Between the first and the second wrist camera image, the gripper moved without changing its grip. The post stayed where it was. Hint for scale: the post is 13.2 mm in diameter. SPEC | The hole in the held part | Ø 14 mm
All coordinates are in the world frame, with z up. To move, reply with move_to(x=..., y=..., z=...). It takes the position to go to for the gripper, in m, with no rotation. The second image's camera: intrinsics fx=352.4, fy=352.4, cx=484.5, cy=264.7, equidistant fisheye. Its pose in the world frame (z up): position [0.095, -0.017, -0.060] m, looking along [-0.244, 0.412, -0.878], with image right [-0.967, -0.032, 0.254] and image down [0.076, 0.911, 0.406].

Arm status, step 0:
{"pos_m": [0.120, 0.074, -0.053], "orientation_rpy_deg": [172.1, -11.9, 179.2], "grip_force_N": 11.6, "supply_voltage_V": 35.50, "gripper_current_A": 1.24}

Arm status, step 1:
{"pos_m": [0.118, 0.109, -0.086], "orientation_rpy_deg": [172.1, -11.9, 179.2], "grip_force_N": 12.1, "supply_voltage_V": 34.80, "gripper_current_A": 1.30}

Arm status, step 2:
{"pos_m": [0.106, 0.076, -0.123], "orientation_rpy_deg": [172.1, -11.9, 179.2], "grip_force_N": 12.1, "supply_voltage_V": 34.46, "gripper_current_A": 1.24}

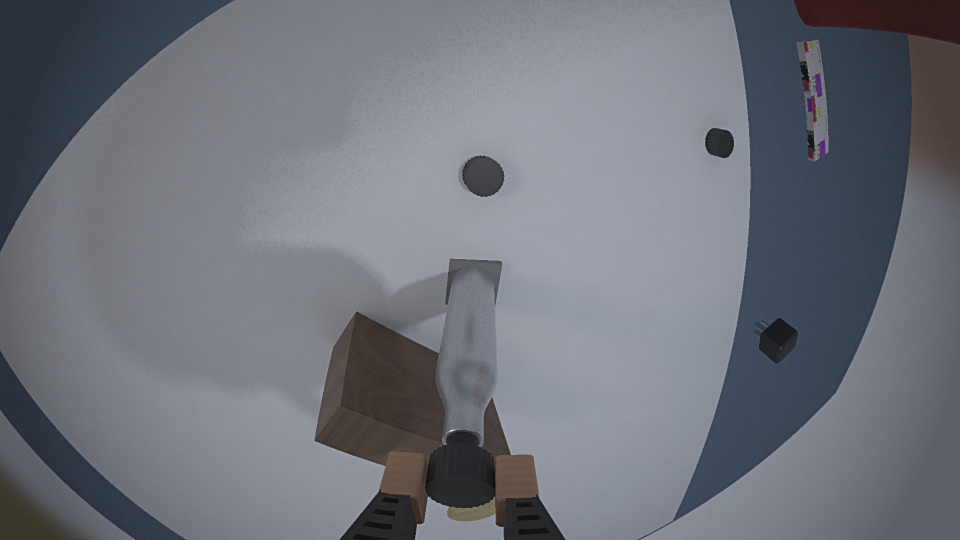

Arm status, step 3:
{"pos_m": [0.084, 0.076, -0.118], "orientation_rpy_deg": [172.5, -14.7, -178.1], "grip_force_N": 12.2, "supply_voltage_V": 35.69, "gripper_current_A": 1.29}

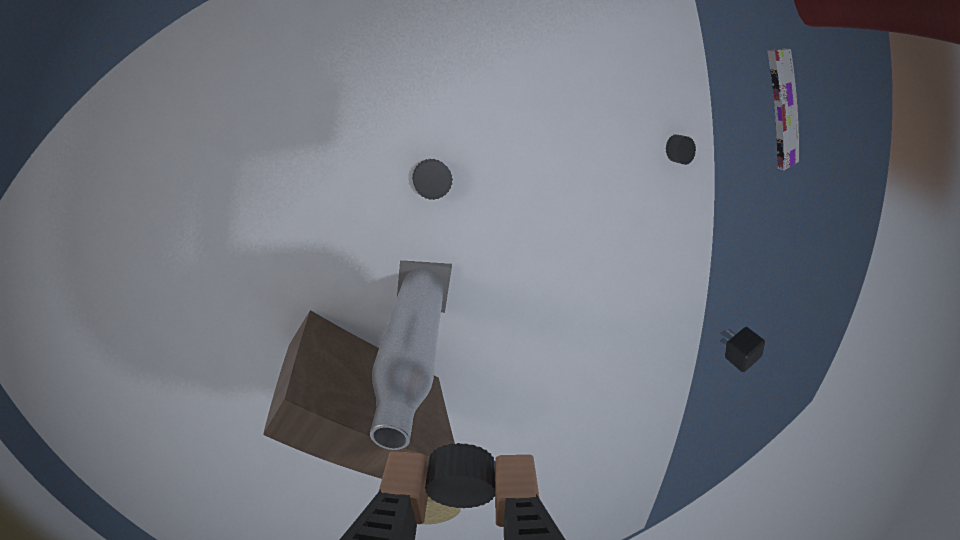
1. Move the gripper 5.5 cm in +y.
move_to(x=0.084, y=0.131, z=-0.118)
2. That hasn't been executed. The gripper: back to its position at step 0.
move_to(x=0.120, y=0.074, z=-0.053)
